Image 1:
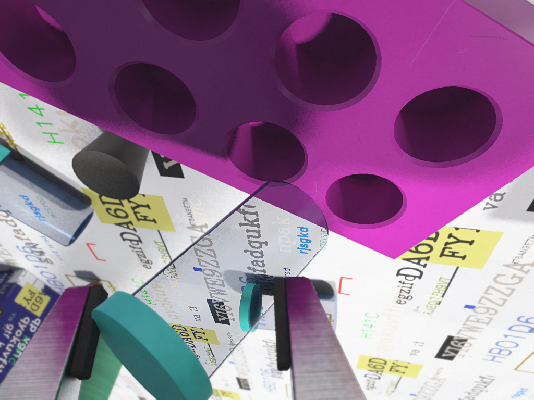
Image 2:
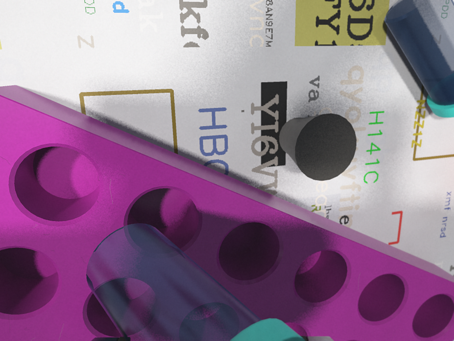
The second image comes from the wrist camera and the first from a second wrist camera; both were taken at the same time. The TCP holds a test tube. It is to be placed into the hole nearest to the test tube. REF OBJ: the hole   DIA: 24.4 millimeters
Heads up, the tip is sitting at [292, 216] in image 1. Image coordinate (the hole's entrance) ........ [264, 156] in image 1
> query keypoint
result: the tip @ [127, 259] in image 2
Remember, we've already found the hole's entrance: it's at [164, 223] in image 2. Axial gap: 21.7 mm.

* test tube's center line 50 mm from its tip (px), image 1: [145, 360]
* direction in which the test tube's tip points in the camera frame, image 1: [0.60, -0.53, 0.60]
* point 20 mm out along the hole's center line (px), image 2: [170, 250]
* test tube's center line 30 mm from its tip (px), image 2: [189, 329]
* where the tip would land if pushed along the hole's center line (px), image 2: [127, 227]
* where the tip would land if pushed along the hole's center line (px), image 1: [303, 160]
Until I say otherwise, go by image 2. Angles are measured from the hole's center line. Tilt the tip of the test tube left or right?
Right
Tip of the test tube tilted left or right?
Left
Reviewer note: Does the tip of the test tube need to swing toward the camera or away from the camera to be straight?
The tip needs to swing 8.7° away from the camera.
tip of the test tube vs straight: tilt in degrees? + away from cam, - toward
-8.7°
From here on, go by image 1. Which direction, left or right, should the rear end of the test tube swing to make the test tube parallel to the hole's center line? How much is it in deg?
right, 26.5°
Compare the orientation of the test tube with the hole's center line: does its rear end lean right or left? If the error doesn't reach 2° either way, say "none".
left
